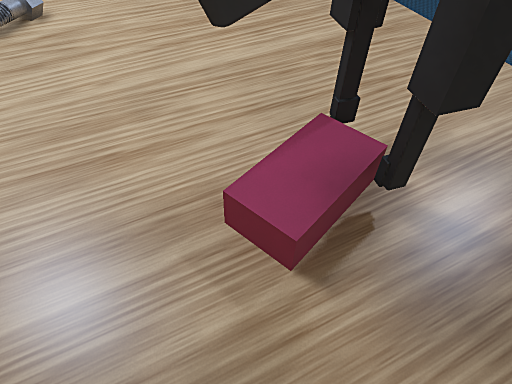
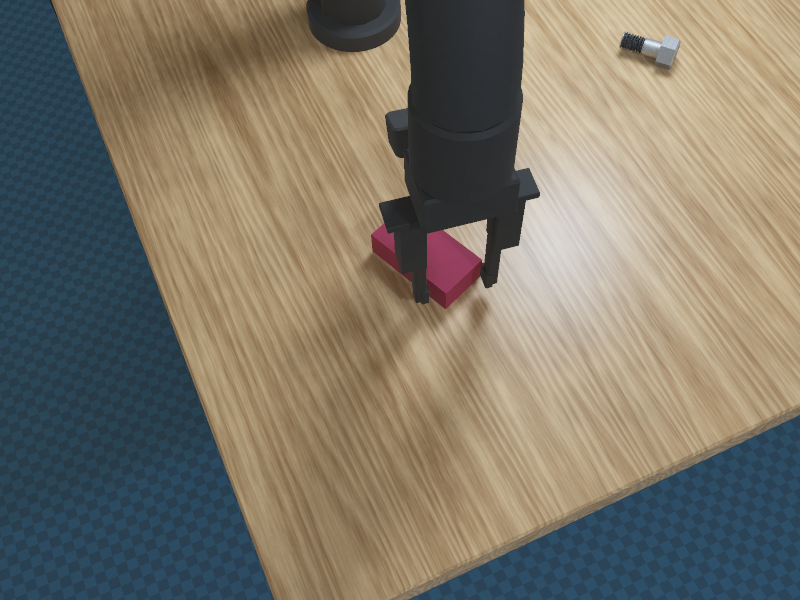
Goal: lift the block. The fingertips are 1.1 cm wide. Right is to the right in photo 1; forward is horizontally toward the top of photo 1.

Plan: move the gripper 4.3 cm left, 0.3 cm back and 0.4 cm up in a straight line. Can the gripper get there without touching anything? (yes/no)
no
